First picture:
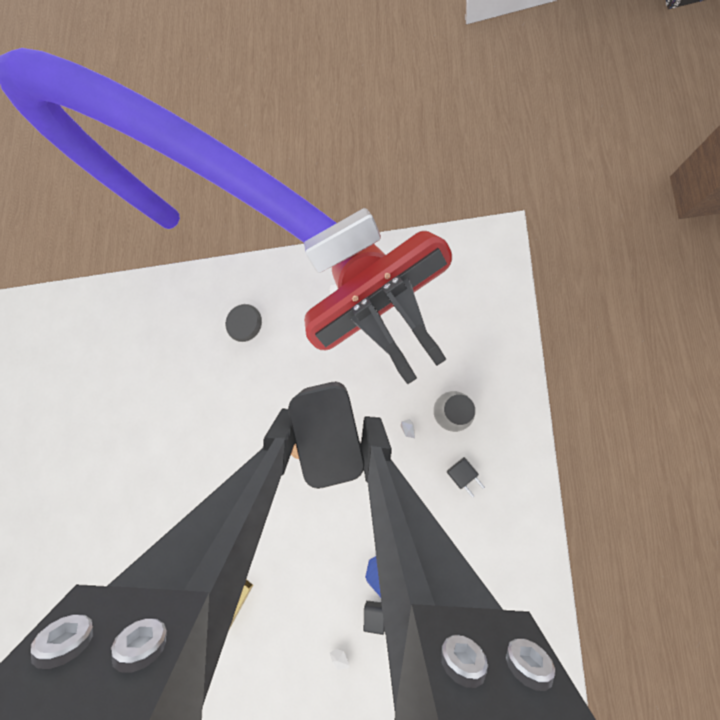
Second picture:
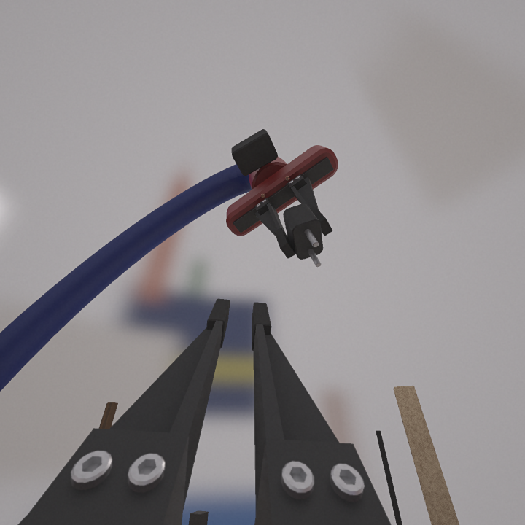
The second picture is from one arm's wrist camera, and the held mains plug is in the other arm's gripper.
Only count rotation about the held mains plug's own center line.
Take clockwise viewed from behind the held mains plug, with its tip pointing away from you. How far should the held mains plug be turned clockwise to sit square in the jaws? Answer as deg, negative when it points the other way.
19
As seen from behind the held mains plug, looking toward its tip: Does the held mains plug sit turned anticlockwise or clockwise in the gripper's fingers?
Anticlockwise
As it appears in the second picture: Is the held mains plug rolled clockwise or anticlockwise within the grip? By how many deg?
Clockwise, 19 degrees
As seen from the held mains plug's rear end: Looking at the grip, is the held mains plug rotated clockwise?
No
